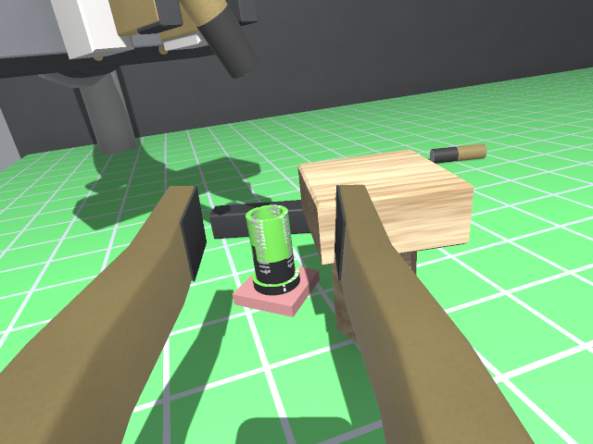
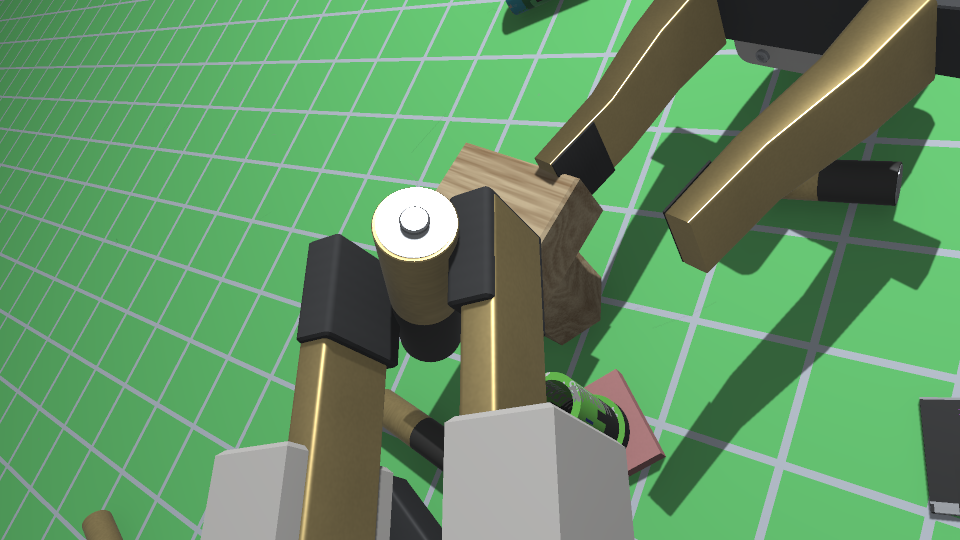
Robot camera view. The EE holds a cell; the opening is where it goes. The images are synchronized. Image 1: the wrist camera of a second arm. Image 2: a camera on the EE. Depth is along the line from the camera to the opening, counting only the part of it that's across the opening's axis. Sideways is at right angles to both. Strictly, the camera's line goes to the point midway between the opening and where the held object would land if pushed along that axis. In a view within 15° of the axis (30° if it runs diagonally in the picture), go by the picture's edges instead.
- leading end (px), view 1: (245, 67)
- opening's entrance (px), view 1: (266, 213)
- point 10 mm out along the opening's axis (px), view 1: (263, 193)
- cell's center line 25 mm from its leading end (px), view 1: (208, 9)
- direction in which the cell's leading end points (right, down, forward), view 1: [0.47, 0.61, 0.63]
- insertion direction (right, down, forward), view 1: [0.10, 0.91, 0.41]
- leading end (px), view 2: (431, 333)
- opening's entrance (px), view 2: (549, 404)
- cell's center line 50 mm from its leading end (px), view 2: (414, 222)
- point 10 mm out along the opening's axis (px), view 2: (535, 395)
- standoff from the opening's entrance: 65 mm
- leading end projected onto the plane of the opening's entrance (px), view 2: (549, 404)
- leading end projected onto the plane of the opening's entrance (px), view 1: (267, 212)

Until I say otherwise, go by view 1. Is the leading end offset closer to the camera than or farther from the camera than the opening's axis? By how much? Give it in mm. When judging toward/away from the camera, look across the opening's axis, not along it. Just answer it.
0 mm

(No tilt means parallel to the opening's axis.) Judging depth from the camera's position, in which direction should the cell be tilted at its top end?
Away from the camera's position

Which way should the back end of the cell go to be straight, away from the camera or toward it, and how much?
Away from the camera, 18 degrees.

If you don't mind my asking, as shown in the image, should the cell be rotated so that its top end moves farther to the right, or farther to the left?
Its top end should move 25° farther to the right.

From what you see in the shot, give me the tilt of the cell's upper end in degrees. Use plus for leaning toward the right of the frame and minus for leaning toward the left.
-25°
